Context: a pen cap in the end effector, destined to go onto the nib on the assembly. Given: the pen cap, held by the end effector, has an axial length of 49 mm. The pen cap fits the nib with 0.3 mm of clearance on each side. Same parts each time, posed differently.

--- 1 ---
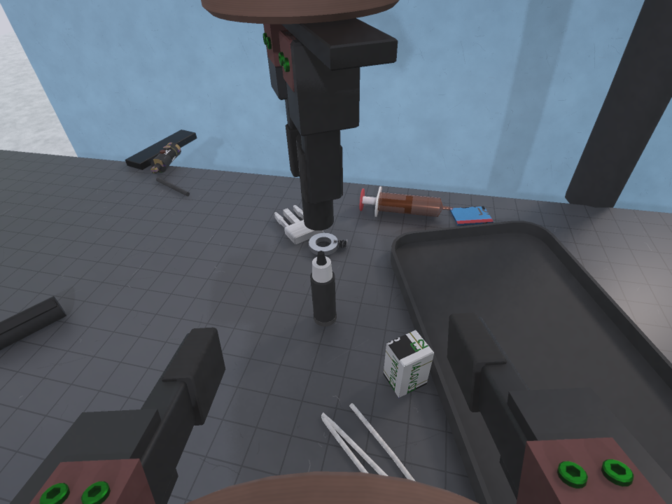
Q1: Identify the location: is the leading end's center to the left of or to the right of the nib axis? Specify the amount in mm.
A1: 0.0 mm
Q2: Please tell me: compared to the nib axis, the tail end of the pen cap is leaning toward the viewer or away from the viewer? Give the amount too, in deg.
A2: 0°
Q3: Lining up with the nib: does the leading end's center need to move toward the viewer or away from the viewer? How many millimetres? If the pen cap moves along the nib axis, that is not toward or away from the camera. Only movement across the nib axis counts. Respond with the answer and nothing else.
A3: 0.0 mm
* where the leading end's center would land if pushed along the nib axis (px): [320, 252]

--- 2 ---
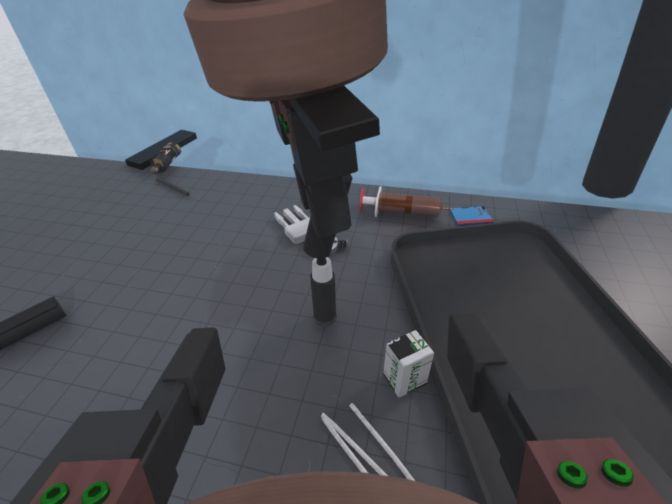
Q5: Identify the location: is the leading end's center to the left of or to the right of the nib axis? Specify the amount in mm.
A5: 2.4 mm left
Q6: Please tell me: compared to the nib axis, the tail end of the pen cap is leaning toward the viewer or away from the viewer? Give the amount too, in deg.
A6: 4° away
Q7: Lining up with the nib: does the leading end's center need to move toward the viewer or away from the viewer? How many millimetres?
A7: 0.6 mm away
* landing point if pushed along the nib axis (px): [316, 253]

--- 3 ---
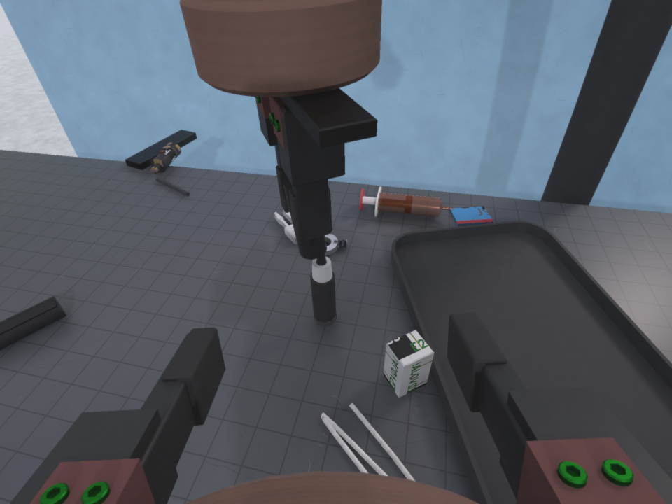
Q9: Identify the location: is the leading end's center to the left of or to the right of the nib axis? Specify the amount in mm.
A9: 4.5 mm left
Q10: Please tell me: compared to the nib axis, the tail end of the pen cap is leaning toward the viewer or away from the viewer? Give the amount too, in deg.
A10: 3° toward
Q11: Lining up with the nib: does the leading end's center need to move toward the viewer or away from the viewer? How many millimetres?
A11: 1.9 mm toward
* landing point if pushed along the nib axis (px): [313, 251]

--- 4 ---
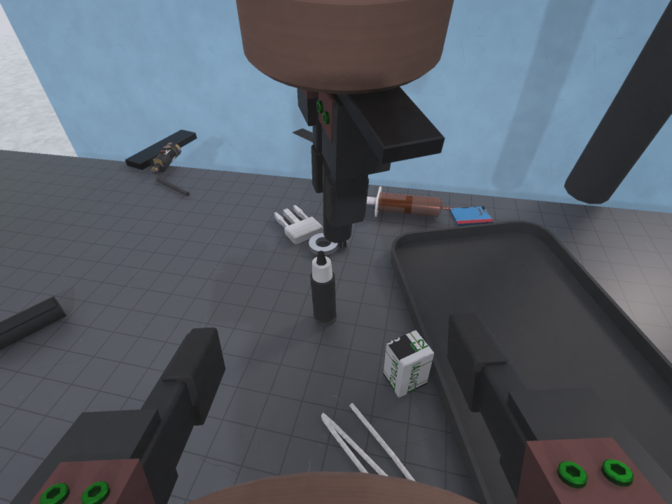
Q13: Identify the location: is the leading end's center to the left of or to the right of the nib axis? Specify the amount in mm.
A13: 10.1 mm right
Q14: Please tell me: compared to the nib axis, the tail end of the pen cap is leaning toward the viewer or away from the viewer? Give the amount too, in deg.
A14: 9° toward
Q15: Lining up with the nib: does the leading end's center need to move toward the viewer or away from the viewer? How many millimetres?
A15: 5.0 mm toward
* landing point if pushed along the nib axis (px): [337, 246]

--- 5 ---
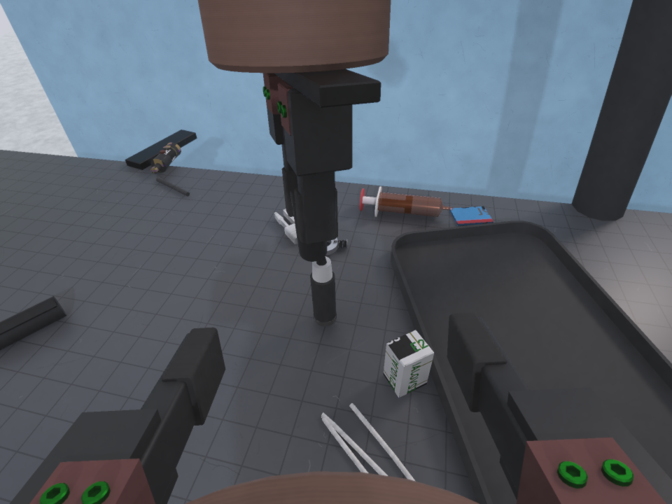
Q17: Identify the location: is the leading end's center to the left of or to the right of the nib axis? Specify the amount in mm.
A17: 4.4 mm left
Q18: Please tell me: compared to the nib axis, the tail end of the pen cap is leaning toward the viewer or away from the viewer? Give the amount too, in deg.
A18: 9° toward
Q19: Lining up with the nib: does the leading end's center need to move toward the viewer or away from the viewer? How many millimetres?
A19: 1.0 mm away
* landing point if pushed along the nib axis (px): [313, 254]

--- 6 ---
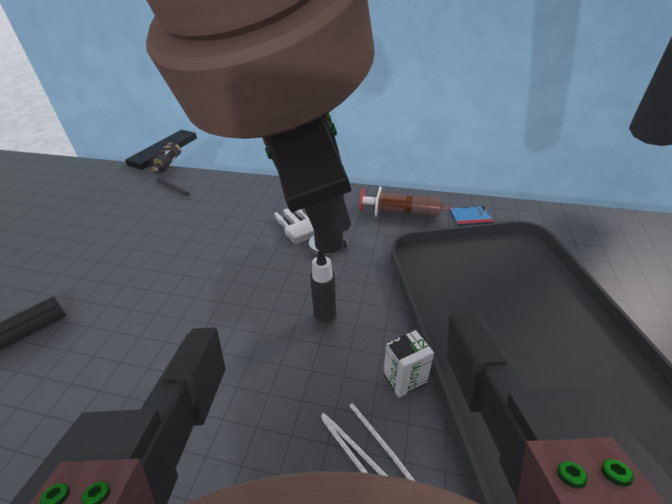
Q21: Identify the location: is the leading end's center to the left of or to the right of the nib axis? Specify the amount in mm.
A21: 5.0 mm right
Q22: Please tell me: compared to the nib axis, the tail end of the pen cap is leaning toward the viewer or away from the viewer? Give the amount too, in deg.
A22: 3° toward
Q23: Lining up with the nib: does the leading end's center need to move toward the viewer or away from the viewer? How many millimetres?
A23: 0.3 mm toward
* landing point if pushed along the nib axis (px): [329, 251]

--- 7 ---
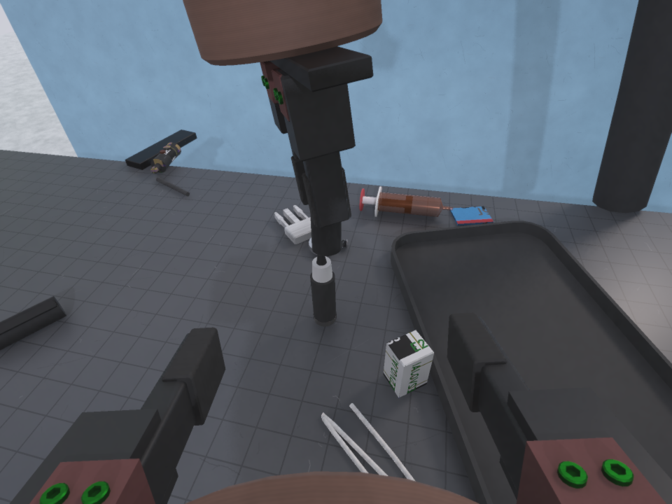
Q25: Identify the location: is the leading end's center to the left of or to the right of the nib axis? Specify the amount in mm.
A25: 3.4 mm right
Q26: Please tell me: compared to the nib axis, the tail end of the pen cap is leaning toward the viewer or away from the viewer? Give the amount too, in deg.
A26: 9° away
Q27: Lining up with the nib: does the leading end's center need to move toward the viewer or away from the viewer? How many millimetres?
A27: 7.9 mm away
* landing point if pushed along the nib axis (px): [327, 261]

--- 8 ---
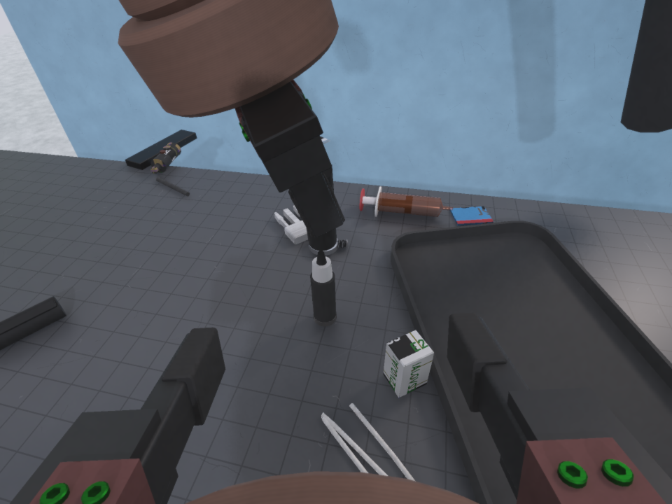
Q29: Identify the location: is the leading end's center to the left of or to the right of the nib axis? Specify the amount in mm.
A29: 1.4 mm right
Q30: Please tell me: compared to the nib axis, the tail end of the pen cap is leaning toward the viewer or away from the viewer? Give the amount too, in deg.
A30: 8° toward
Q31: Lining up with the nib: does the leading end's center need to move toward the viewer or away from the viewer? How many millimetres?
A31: 0.7 mm toward
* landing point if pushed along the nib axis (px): [323, 251]
